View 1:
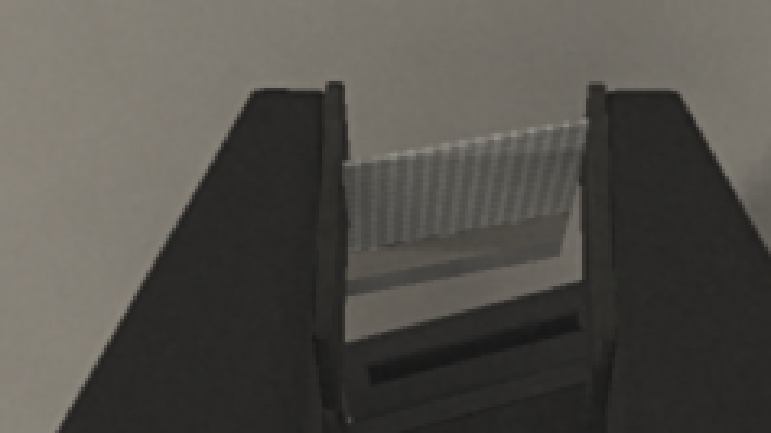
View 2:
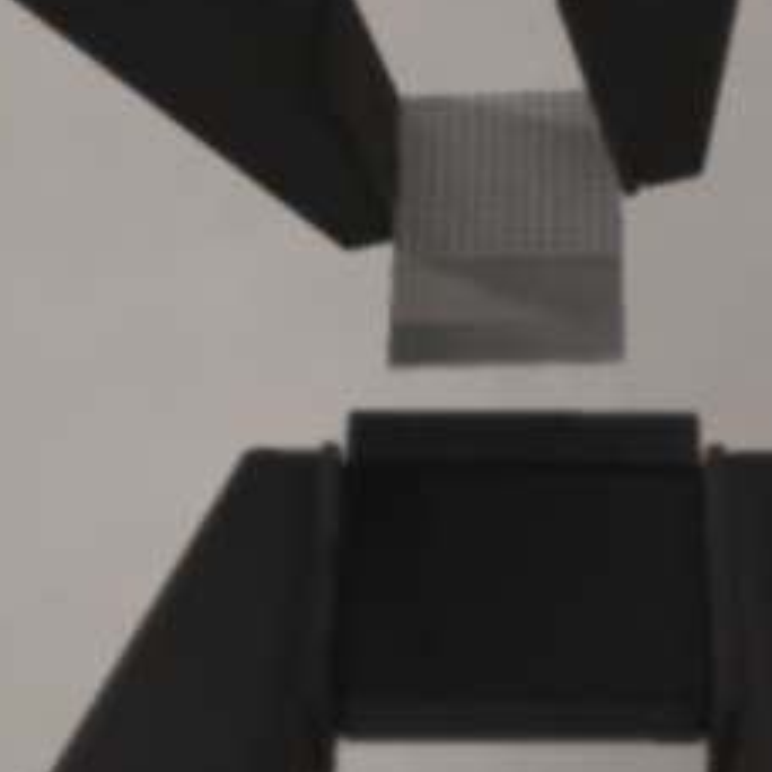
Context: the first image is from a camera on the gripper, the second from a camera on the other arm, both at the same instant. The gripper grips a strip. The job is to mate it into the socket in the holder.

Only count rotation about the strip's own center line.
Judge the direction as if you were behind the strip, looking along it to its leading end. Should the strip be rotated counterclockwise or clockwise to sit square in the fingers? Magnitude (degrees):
13 deg clockwise
